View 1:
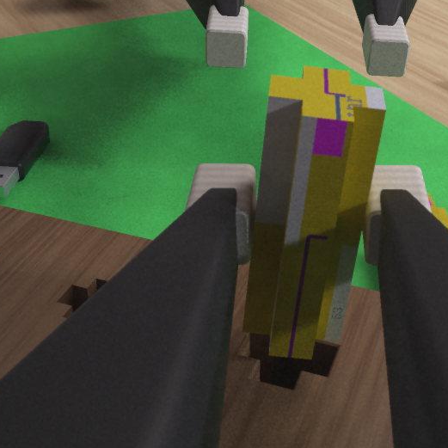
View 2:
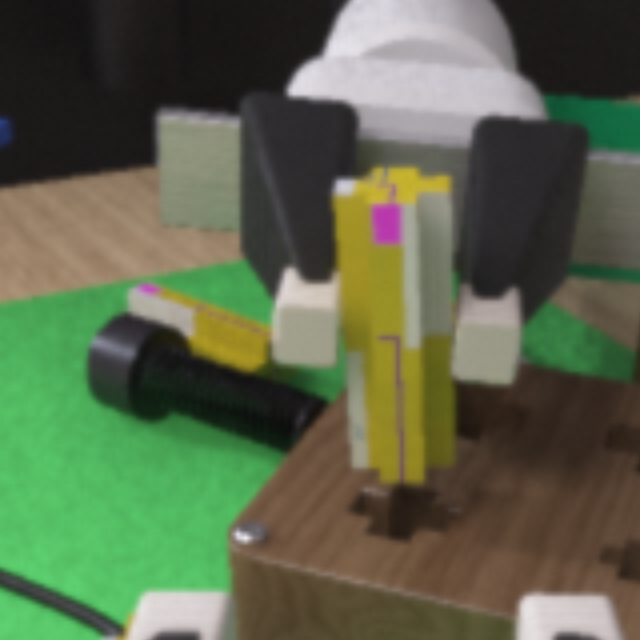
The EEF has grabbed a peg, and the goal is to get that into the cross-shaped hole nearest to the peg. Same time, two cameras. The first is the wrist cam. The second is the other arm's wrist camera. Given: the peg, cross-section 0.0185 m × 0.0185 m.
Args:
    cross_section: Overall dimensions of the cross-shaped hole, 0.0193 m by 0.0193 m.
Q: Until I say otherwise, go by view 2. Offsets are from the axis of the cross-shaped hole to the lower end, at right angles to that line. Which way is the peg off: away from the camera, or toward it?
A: away
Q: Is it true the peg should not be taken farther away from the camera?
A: Yes
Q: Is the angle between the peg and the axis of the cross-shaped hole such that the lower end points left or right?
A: right
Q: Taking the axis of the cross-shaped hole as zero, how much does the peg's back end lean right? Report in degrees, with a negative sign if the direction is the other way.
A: -4
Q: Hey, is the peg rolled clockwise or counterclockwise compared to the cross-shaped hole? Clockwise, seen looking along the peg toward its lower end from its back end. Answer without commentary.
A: counterclockwise
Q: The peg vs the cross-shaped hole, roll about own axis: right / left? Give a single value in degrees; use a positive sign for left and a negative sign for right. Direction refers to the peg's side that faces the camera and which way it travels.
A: -16
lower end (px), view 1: (291,322)
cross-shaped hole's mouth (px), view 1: (287,349)
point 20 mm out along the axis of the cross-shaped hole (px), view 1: (291,271)
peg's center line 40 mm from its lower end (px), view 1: (319,144)
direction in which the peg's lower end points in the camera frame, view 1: [-0.14, 0.85, 0.50]
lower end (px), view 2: (403,456)
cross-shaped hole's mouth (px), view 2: (403,510)
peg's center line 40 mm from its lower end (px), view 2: (395,244)
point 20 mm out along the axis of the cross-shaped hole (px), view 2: (408,416)
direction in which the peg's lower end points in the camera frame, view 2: [0.04, 0.81, 0.58]
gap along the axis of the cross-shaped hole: 10 mm
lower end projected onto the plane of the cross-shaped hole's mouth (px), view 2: (401,501)
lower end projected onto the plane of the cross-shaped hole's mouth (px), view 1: (289,360)
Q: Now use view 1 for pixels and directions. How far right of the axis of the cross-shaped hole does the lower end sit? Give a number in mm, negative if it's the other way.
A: 1
